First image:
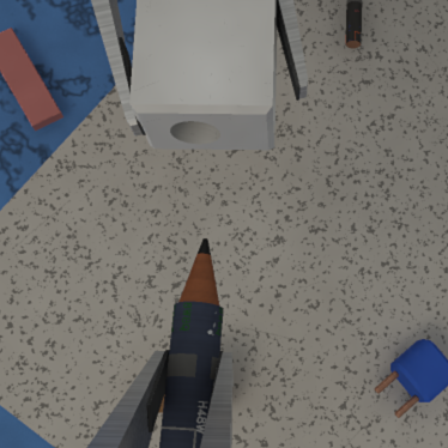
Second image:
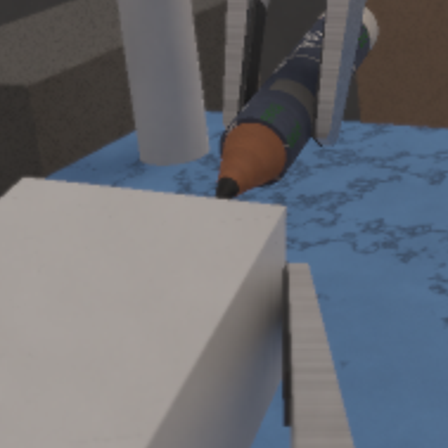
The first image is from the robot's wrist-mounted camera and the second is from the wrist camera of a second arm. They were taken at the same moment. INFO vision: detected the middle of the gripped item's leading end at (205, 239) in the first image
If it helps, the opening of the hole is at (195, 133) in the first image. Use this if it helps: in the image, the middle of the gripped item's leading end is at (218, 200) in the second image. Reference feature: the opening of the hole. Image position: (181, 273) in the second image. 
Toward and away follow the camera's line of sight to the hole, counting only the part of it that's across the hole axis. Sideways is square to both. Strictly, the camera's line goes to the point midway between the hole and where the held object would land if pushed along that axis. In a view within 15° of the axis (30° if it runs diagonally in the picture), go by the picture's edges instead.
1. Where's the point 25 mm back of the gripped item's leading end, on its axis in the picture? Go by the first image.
(198, 314)

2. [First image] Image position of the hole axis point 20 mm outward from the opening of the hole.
(192, 190)

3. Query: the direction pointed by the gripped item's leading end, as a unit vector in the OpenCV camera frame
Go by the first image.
[0.06, -0.97, 0.23]

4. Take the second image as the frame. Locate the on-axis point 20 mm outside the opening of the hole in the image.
(216, 221)

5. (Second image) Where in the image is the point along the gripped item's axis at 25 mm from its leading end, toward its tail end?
(257, 148)

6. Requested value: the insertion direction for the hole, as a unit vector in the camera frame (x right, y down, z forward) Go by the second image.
[-0.25, 0.35, -0.90]

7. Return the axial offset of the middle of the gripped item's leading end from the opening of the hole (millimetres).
35 mm

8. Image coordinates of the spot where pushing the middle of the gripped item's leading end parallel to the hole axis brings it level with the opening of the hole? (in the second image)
(156, 287)

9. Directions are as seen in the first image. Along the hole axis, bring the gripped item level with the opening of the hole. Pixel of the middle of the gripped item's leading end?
(209, 137)

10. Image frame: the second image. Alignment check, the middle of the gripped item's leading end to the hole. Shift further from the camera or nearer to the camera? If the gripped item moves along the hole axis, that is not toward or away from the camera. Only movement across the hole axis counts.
nearer

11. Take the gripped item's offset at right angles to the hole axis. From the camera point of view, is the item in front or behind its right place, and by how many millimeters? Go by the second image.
Behind, 5 mm

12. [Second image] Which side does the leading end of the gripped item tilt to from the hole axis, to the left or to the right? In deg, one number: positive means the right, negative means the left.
-1.2

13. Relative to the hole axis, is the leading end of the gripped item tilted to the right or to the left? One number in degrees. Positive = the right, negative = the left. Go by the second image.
-1.2

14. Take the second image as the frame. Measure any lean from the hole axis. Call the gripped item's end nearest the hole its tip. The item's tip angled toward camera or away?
away

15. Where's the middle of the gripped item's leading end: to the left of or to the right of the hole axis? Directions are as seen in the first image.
right

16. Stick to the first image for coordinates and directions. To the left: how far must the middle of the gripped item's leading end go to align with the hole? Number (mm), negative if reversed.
5
